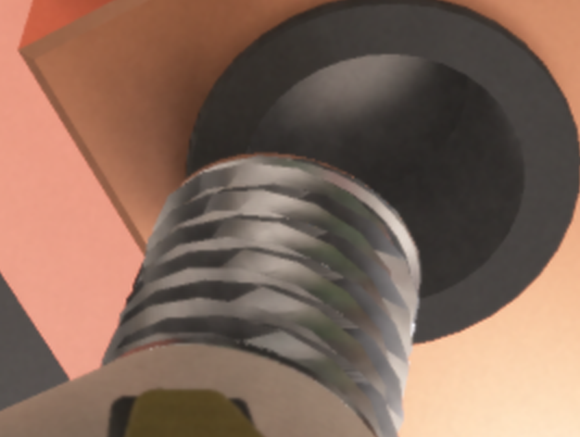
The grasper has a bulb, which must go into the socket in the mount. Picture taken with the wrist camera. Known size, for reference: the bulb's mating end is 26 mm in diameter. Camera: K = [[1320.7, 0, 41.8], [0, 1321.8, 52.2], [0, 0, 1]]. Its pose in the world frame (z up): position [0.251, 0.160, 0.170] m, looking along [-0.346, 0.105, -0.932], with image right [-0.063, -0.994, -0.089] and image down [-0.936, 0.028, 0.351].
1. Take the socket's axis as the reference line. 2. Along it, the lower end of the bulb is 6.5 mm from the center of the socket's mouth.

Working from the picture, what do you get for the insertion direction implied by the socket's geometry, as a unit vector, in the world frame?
[0.00, 0.00, -1.00]

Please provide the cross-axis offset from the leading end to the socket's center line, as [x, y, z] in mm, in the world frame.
[4.0, -9.7, 0.0]

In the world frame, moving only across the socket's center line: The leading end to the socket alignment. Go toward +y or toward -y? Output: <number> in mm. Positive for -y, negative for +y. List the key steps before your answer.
Move to the right ≈ 10.3 mm, along [0.23, -0.97, 0.00]
Move away from the viewer ≈ -1.6 mm, along [-0.97, -0.23, 0.00]
y: 10.3 × -0.97 + -1.6 × -0.23 = -9.6 mm
=> 9.6

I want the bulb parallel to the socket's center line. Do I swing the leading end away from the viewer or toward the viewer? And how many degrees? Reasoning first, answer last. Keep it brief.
Leading end at x=287, y=253
10 mm back along its center line: x=267, y=325
If it were straight, that would be at x=297, y=308
The difference has a component of 14.5 px away from the viewer
At about 9.71 px/mm, that's 14.5 / 9.71 = 1.5 mm
Its tail end leans asin(1.5 / 10) = 9° that way, so its leading end points toward the viewer
=> 9° away

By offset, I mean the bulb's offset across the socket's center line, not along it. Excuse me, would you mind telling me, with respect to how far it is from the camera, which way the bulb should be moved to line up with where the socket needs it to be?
Nearer the camera

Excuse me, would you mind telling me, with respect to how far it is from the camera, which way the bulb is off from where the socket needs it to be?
Too far from the camera

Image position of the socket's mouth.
x=381, y=184

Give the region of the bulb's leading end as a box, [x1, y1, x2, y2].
[169, 154, 413, 342]

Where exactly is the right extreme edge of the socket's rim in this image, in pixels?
x=522, y=152

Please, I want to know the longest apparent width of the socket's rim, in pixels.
284

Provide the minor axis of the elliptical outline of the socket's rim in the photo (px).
248

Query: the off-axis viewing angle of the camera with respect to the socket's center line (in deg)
27

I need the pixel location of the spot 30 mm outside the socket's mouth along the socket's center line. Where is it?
x=439, y=355

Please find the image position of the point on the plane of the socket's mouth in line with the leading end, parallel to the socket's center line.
x=282, y=221
